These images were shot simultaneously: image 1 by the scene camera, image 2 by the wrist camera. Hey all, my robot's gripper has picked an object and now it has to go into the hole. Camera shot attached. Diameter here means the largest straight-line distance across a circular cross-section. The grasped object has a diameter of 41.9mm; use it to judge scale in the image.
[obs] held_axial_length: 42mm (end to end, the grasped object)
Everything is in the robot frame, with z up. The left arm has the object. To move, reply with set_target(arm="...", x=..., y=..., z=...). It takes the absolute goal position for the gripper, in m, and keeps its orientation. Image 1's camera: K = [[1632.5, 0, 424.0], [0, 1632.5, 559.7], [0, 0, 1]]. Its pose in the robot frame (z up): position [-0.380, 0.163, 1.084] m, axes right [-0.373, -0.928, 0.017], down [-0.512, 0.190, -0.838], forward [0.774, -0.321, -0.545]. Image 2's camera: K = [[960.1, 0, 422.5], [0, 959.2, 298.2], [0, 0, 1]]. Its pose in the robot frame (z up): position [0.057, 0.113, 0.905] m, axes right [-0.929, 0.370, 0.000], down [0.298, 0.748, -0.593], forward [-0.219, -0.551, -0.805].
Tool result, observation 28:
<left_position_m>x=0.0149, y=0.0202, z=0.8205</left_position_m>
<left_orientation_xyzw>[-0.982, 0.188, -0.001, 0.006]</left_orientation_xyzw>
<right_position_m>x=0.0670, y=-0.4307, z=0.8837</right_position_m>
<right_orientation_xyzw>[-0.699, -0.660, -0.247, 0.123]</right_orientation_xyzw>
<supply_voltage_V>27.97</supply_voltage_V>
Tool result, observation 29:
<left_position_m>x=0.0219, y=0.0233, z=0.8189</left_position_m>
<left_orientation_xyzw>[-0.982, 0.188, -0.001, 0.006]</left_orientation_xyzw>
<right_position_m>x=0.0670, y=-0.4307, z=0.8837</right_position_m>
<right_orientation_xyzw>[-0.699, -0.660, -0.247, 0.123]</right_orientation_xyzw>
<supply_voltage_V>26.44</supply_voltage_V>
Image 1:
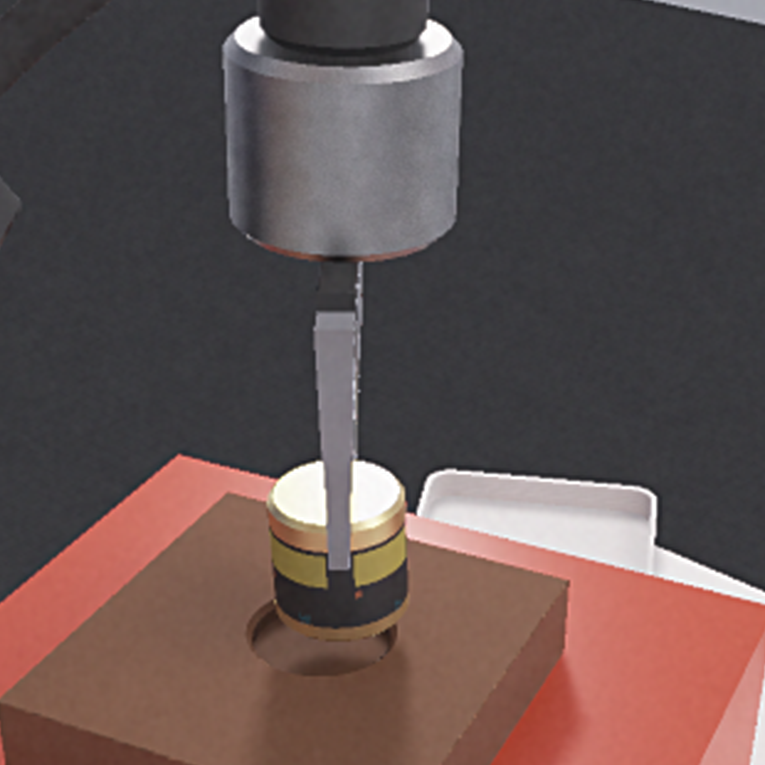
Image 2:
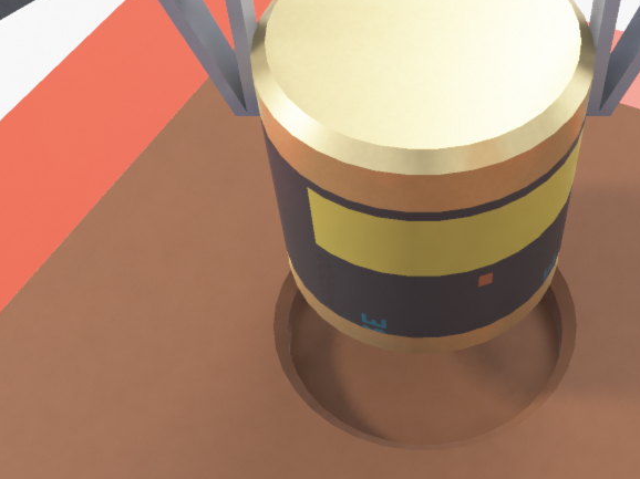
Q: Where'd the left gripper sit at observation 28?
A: x=0.0149, y=0.0202, z=0.8205
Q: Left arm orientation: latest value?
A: [-0.982, 0.188, -0.001, 0.006]
